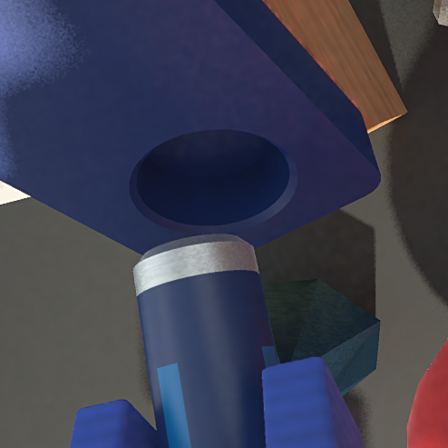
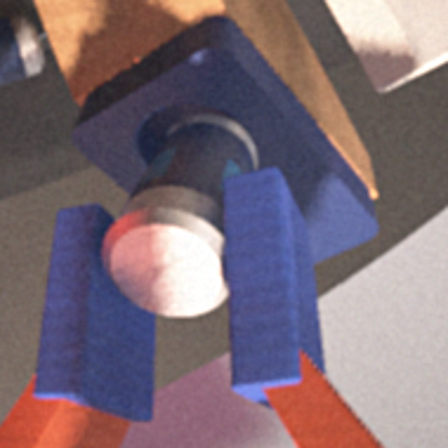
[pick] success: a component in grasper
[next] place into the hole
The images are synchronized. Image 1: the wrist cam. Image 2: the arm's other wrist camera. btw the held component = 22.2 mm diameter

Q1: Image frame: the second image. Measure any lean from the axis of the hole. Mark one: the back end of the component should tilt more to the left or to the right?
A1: right
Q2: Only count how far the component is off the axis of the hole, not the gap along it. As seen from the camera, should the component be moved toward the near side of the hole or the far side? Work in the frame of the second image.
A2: far
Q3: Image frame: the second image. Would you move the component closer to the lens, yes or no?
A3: No
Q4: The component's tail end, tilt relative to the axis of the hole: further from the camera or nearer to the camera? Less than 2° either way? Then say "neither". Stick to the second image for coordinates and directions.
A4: Nearer
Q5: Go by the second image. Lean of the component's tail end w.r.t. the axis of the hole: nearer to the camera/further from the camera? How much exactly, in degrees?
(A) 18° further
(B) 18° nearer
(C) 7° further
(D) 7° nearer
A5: B
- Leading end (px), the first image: (192, 249)
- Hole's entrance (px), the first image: (214, 188)
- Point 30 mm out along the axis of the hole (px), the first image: (227, 342)
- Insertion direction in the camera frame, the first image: [-0.08, -0.80, 0.60]
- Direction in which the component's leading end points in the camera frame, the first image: [-0.19, -0.93, 0.31]
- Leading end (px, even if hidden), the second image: (209, 155)
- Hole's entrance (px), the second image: (192, 150)
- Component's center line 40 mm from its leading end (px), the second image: (173, 250)
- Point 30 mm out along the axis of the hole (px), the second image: (182, 243)
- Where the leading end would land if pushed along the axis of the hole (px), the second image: (211, 131)
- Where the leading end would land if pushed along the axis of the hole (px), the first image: (189, 211)
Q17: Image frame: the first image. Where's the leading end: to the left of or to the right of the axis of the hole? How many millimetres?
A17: Left, 4.8 mm
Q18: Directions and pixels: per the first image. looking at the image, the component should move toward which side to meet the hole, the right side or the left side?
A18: the right side
